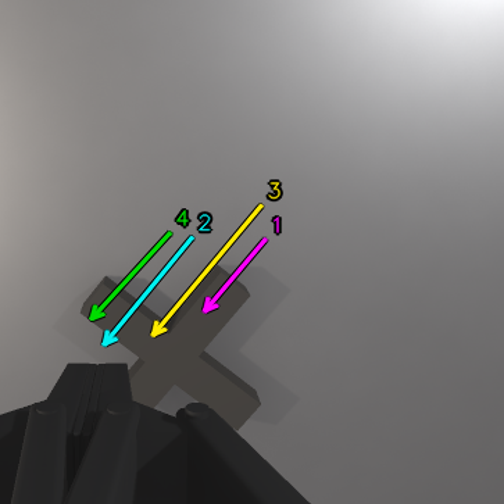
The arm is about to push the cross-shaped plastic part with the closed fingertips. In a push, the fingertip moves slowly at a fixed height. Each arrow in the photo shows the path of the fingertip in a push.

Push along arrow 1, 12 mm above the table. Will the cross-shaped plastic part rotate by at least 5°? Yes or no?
No
